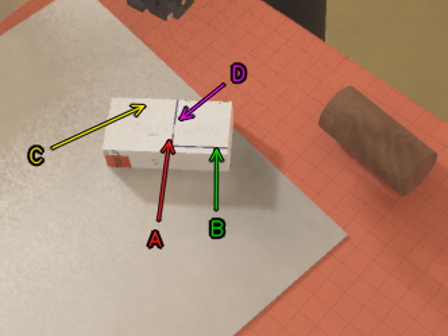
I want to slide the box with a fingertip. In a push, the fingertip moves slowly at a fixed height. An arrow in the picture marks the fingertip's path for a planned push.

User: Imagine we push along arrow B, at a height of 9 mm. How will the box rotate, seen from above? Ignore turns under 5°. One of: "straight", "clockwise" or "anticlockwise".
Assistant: anticlockwise

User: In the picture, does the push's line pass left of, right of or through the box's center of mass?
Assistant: Right of it
